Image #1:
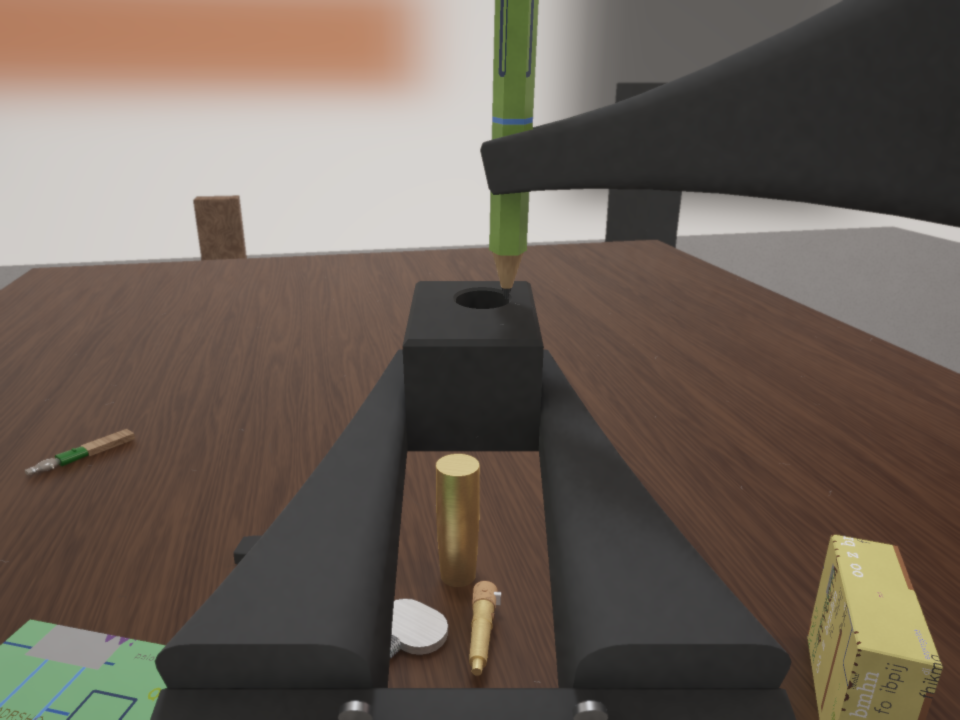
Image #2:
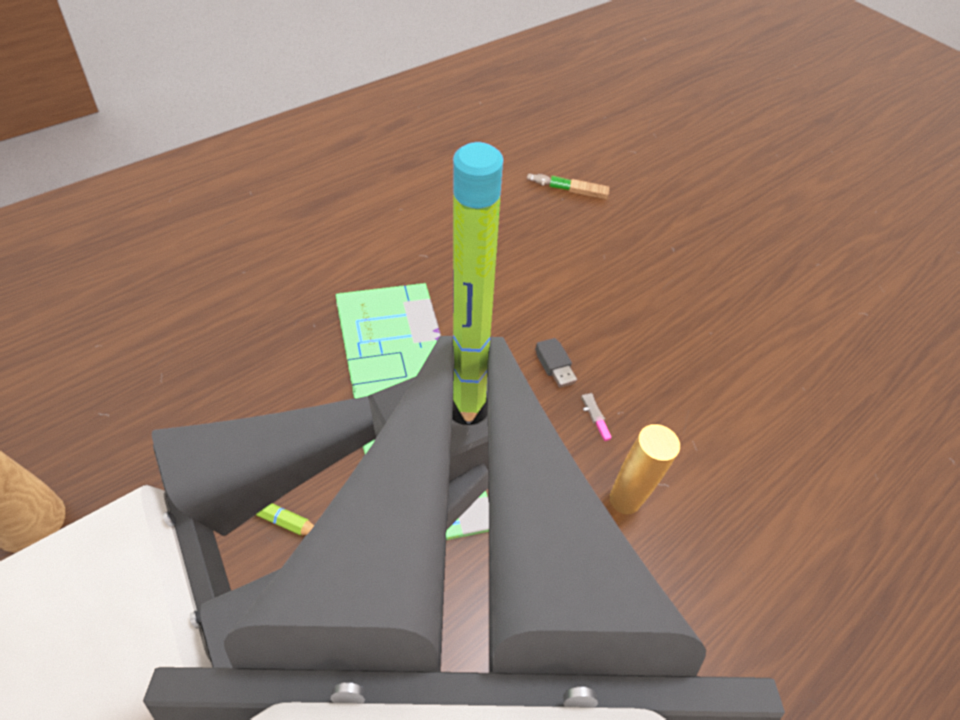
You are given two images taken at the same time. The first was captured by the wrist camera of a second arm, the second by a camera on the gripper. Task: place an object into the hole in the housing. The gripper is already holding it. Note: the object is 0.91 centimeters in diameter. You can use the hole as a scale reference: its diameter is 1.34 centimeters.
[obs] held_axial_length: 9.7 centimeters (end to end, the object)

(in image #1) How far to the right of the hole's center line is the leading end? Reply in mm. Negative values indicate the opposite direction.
+5.9
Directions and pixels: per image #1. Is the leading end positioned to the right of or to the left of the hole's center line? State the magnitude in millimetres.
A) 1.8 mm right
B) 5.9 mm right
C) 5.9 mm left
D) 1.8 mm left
B
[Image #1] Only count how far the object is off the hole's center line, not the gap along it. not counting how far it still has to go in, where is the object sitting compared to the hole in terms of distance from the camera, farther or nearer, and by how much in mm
nearer, 2.5 mm
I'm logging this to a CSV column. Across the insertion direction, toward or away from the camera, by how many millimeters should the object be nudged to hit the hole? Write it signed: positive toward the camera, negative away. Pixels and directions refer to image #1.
-2.5
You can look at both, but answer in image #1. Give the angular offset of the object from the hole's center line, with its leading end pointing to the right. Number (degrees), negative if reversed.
-1
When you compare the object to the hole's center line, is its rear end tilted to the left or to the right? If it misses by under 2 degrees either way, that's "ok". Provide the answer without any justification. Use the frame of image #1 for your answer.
ok
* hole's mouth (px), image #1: [482, 297]
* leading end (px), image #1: [506, 298]
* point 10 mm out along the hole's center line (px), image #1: [482, 259]
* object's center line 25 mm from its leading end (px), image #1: [509, 196]
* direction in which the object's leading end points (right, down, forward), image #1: [-0.01, 0.90, 0.44]
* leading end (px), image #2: [468, 422]
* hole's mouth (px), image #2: [467, 405]
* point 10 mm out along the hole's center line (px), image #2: [468, 387]
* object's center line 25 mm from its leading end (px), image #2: [470, 375]
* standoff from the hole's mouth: 0.9 mm
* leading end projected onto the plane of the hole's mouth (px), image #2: [468, 423]
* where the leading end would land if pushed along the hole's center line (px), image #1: [506, 301]
